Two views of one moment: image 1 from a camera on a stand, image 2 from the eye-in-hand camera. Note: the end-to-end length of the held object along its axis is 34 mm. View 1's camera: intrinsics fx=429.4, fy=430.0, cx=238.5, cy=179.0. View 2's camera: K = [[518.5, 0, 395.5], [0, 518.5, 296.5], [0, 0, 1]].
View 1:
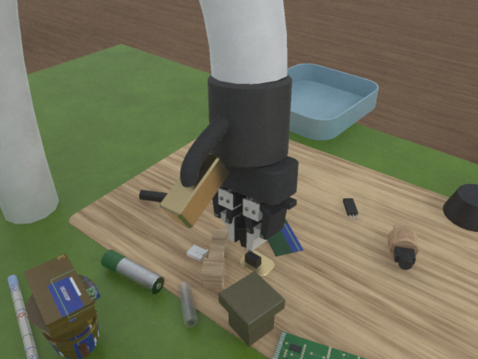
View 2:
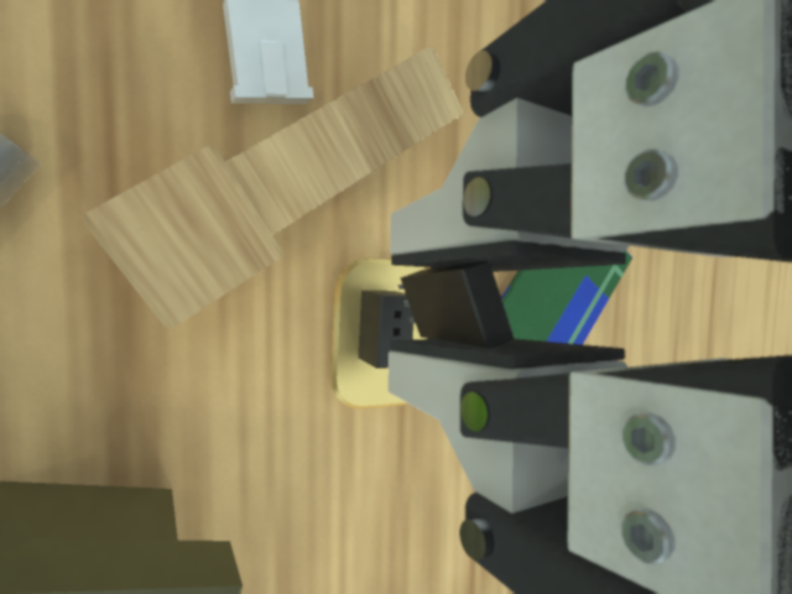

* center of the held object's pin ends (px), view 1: [248, 251]
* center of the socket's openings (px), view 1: [253, 255]
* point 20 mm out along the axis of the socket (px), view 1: [253, 240]
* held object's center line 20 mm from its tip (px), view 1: [245, 237]
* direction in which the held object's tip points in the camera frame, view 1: [0.18, 0.77, 0.61]
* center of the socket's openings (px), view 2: [397, 332]
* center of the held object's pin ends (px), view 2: [406, 303]
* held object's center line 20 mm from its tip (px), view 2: [447, 303]
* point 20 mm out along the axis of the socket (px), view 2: [450, 352]
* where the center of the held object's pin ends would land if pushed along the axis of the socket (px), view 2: [403, 302]
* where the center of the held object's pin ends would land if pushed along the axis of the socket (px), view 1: [248, 252]
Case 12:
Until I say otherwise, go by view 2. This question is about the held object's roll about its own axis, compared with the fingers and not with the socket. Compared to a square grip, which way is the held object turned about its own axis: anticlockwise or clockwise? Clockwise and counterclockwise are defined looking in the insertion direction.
anticlockwise
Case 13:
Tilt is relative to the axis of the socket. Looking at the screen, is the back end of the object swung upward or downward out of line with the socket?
upward
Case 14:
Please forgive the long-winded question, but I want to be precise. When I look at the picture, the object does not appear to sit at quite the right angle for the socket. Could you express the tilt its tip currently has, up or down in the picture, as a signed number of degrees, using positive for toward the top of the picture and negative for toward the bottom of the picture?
-3.8°
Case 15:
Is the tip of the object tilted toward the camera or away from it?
away
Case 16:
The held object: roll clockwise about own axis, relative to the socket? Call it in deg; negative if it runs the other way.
-20.7
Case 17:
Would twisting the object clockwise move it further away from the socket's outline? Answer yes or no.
No
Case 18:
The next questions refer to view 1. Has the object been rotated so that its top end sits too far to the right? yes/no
no
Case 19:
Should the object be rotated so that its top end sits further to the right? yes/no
yes
